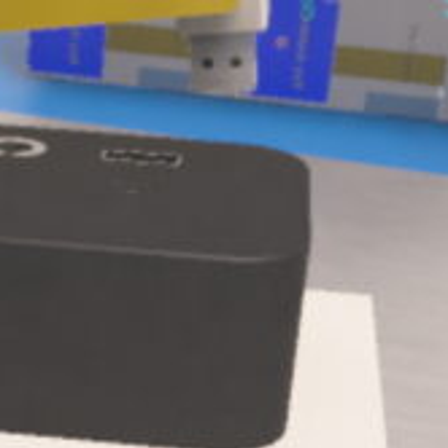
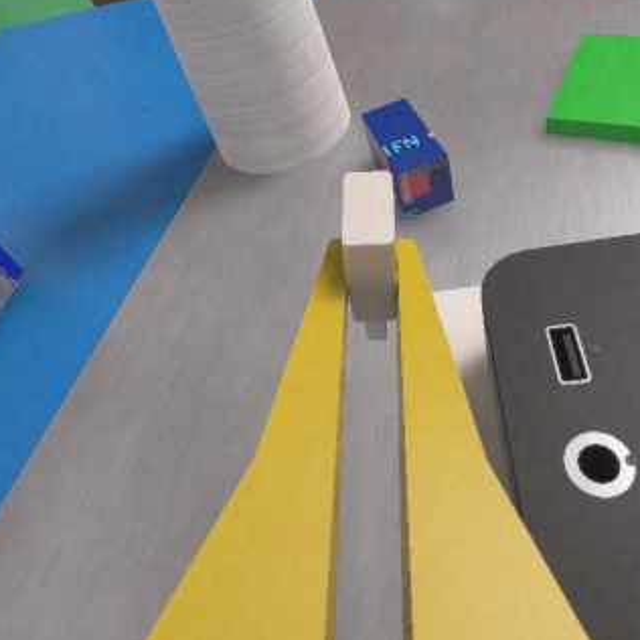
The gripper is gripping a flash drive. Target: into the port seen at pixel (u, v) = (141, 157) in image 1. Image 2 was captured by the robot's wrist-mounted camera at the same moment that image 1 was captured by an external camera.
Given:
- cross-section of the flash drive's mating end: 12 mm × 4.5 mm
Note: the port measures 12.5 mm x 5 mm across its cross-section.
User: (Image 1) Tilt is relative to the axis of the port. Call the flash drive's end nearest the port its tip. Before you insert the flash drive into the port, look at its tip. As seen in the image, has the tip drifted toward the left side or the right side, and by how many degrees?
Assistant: The right side, 6.8 degrees

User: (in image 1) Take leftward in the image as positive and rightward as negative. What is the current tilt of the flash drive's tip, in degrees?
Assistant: -6.8°

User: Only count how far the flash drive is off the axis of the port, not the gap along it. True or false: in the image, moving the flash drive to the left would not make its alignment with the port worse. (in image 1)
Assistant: True

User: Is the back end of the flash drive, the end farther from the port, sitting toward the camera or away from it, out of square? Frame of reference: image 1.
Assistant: Toward the camera

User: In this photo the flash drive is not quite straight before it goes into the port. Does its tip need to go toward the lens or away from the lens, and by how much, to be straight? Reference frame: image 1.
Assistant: Toward the lens, 8.9°

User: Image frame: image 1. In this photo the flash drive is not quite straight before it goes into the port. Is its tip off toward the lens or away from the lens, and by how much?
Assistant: Away from the lens, 8.9°

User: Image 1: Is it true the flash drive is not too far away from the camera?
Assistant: No
